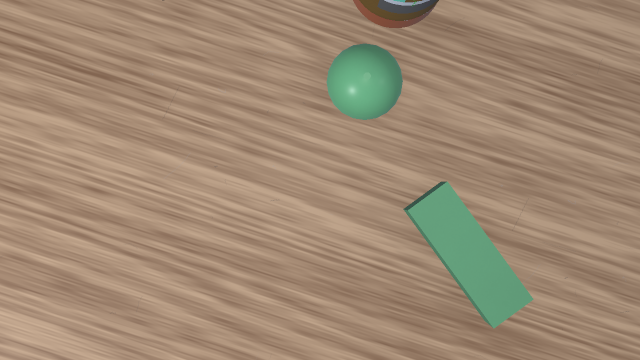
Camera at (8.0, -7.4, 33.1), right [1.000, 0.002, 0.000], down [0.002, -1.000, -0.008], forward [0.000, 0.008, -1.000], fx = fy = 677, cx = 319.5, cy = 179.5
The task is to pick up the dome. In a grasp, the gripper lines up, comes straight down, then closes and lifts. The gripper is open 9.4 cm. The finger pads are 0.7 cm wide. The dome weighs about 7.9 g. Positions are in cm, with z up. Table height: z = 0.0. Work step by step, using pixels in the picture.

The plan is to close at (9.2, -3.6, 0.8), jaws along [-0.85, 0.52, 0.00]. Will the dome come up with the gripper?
Open fingertips: (261, 54) and (429, 157)
Their height above the table: 0.8 cm
Way in: clear.
The fingers overlap it by 0.6 cm from their tips.
They meet a corner or a slope.
That's too steep for friction to hold.
Answer: No
